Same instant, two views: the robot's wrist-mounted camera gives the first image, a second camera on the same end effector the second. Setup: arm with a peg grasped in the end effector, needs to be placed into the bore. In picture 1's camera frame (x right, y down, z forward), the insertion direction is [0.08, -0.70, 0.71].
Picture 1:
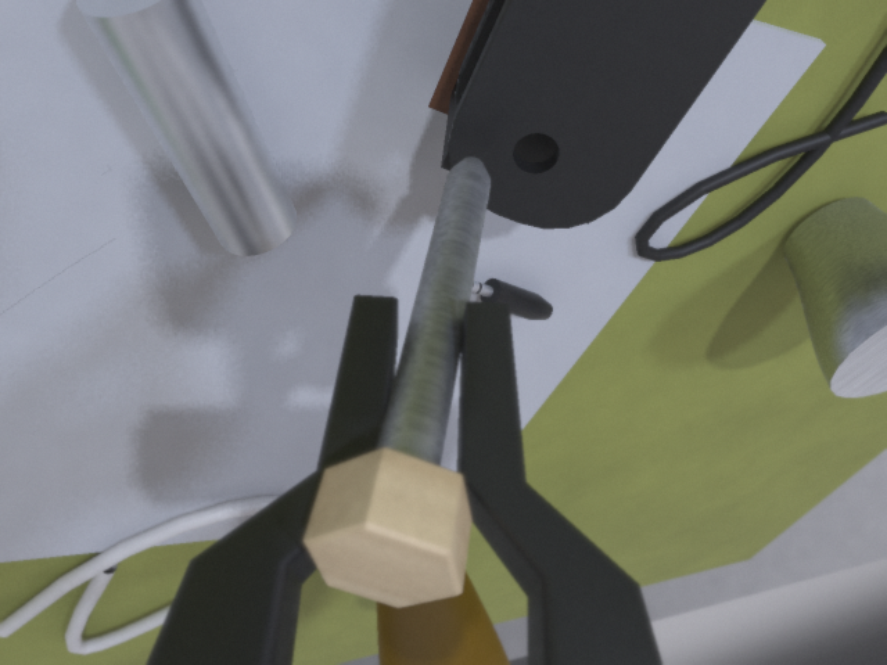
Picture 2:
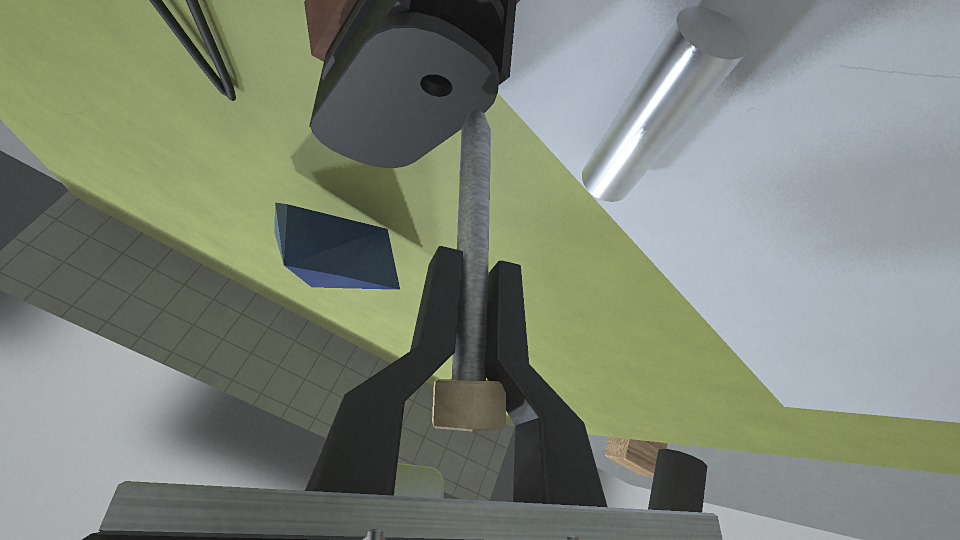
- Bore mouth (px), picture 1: [536, 153]
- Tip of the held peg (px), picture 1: [471, 167]
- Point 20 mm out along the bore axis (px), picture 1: [538, 216]
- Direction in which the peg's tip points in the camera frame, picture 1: [0.15, -0.70, 0.70]
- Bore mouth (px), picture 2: [436, 85]
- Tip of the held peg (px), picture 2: [476, 115]
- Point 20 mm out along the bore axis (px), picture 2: [426, 151]
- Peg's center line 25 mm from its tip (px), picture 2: [474, 200]
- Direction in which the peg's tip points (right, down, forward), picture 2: [0.02, -0.97, 0.23]
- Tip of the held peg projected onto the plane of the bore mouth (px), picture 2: [478, 97]
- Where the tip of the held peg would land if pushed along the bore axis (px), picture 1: [473, 151]
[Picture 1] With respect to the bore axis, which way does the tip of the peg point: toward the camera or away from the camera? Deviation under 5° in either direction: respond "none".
none
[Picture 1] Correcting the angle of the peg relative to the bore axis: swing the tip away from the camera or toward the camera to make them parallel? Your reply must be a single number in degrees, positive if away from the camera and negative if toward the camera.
0
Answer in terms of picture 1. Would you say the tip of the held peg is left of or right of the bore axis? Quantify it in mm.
11.9 mm left
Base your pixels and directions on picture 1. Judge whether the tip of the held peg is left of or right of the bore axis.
Left
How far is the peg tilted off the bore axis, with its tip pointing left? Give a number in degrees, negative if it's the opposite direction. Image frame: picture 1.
-4
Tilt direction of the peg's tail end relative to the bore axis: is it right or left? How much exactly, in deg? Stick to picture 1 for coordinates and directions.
4° left
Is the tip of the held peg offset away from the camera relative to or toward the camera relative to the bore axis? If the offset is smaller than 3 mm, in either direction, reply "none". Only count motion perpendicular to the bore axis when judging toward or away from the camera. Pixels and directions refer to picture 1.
none
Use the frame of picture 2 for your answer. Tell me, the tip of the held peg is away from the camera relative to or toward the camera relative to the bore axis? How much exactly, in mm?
1.8 mm away
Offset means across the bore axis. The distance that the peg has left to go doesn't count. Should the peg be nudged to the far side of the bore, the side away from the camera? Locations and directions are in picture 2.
No
